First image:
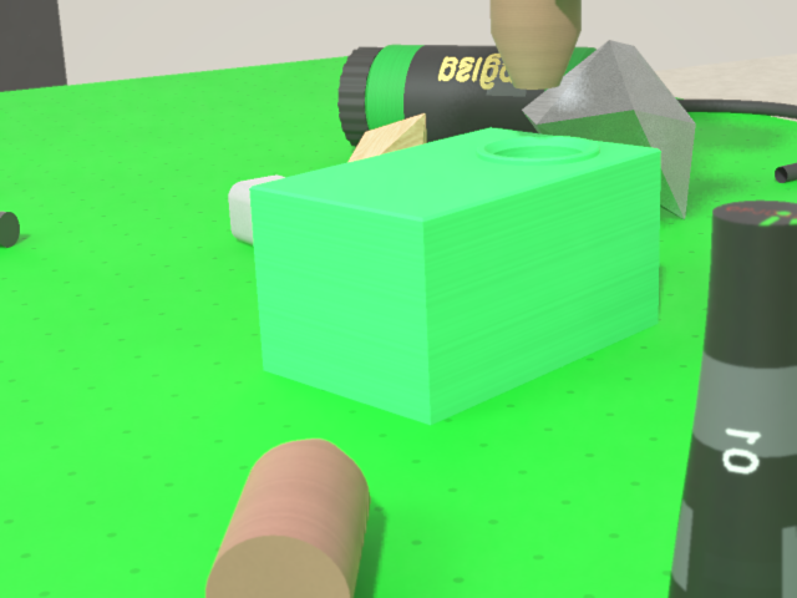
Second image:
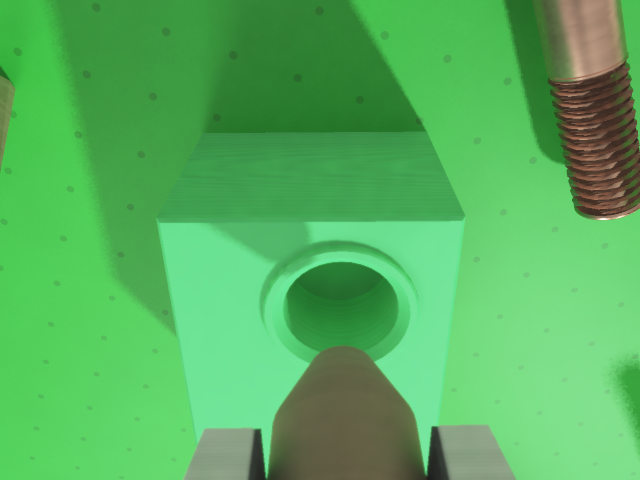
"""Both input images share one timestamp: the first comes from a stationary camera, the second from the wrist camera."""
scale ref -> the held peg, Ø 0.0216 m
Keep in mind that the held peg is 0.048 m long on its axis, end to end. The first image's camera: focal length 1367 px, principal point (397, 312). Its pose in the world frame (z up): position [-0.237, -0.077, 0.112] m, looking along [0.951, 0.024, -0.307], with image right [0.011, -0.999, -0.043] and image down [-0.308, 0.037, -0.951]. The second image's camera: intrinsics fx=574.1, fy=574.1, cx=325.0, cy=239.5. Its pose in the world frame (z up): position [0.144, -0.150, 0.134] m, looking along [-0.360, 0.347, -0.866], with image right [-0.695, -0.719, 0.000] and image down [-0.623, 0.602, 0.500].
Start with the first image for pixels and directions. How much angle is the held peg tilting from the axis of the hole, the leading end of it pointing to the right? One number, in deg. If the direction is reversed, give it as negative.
0
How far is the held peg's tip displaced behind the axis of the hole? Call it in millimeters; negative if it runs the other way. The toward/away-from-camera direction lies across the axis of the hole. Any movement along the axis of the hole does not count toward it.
0
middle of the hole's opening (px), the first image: (537, 146)
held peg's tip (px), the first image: (536, 85)
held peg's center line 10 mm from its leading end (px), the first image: (536, 43)
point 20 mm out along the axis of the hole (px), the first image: (536, 64)
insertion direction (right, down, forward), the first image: [0.04, 0.95, 0.31]
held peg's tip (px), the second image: (342, 370)
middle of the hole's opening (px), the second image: (341, 316)
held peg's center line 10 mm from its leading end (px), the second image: (343, 416)
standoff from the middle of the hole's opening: 15 mm
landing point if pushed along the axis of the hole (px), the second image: (340, 316)
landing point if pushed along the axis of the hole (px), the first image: (537, 146)
